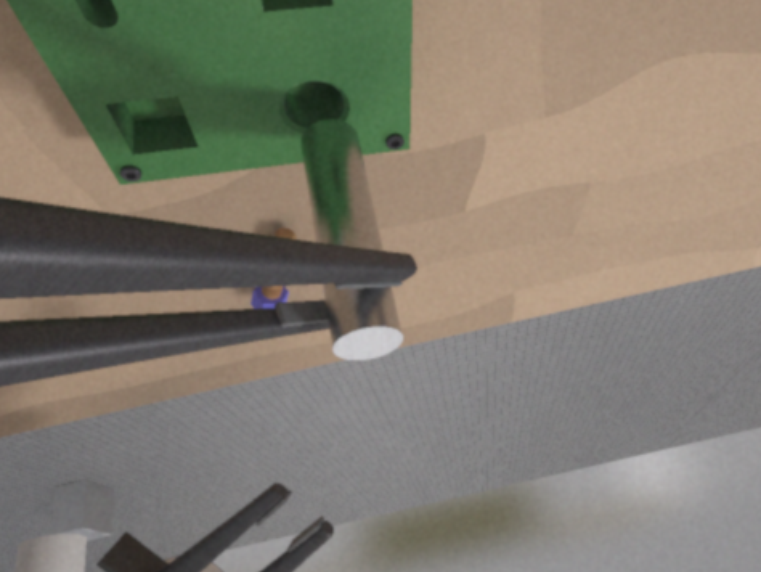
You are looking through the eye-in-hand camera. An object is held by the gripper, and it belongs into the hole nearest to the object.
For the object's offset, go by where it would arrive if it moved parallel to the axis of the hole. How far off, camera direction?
3.6 mm too far from the camera.

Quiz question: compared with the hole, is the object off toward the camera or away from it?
Away from it

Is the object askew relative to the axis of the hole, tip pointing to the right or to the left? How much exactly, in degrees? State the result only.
1.0° left

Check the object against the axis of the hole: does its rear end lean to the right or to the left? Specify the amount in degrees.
1.0° right

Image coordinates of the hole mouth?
(315, 109)

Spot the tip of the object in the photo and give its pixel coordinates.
(329, 141)

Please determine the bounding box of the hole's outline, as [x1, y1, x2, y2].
[284, 84, 345, 131]

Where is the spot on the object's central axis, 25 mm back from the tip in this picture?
(341, 205)

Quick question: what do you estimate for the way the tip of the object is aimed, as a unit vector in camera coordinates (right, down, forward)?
[-0.22, -0.85, 0.48]

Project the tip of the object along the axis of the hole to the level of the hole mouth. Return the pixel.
(325, 116)
